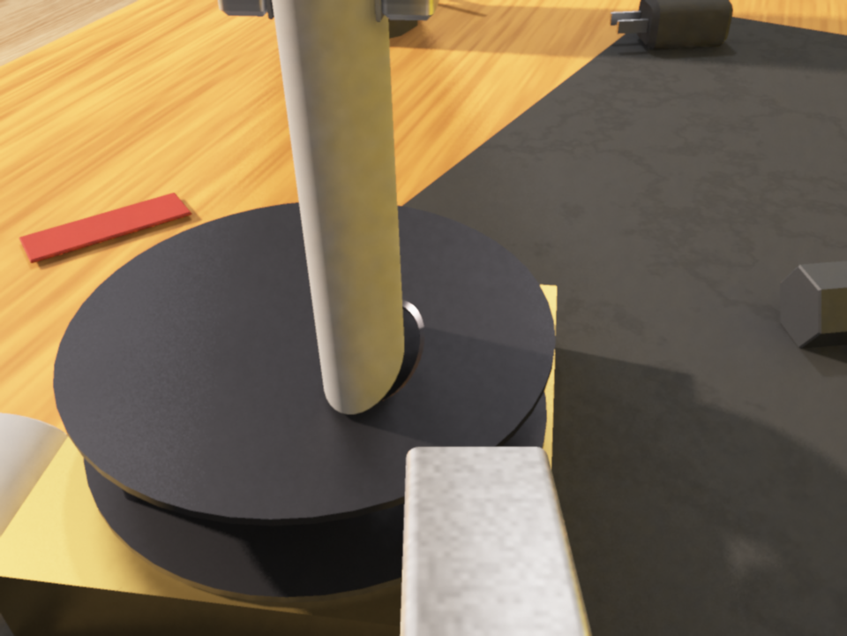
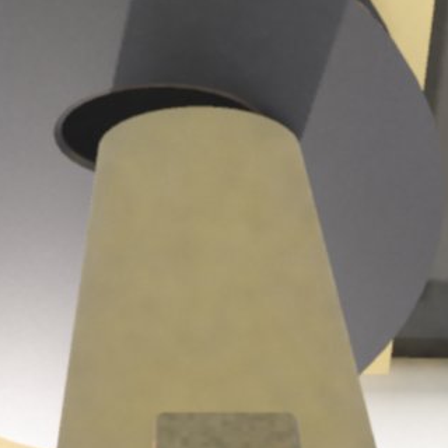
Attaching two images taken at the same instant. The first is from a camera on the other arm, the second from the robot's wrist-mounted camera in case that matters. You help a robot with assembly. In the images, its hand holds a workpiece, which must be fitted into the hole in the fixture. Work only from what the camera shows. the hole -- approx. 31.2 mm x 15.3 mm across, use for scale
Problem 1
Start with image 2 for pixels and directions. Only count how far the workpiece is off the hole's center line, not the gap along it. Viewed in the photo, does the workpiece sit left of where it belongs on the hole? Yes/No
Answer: No

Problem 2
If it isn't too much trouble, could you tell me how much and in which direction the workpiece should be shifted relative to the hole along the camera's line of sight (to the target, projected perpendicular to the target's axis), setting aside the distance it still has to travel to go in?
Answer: 2.2 mm toward the camera

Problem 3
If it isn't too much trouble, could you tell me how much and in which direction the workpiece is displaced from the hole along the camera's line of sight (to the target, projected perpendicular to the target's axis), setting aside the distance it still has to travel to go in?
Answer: 2.2 mm away from the camera

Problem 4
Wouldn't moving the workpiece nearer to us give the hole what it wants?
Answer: Yes
